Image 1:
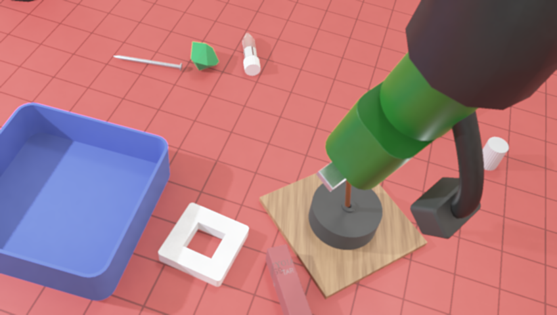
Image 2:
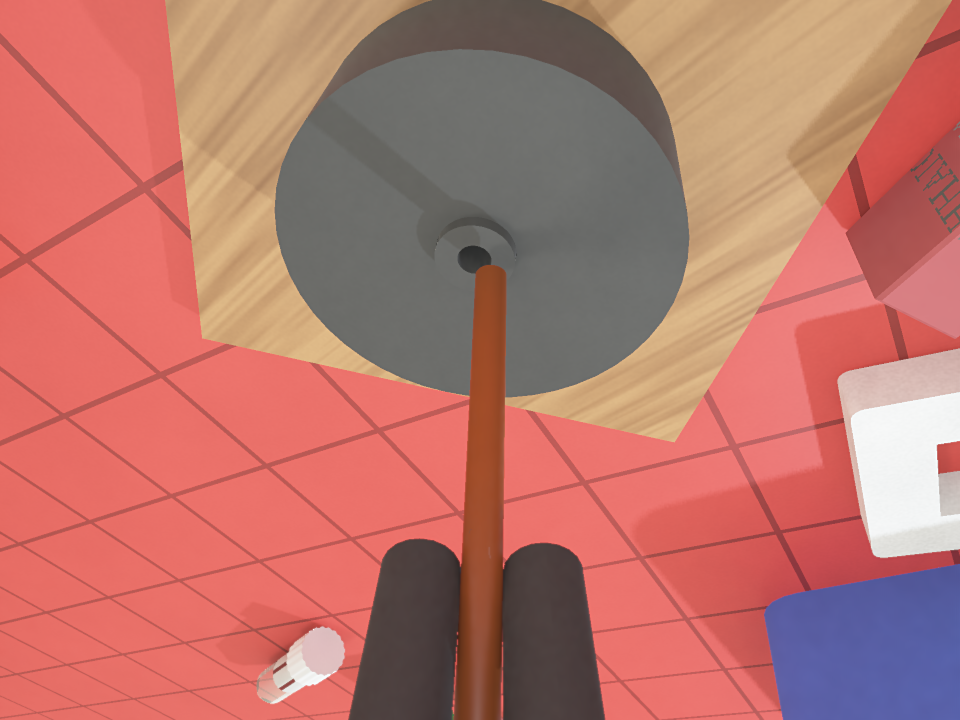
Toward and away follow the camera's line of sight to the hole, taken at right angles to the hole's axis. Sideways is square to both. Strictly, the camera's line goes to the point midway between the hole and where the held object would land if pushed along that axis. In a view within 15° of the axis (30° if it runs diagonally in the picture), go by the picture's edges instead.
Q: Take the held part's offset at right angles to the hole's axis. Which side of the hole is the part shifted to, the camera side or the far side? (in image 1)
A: The camera side, 2.3 mm.
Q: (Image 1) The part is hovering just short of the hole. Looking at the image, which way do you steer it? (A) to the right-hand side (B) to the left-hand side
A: A
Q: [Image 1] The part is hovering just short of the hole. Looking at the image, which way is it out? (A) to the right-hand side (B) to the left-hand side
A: B
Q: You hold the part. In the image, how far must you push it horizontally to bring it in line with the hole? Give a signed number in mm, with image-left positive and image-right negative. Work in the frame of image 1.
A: -1.3 mm
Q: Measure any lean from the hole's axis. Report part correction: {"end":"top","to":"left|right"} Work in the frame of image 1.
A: {"end":"top","to":"right"}
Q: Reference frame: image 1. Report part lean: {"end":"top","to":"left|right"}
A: {"end":"top","to":"left"}
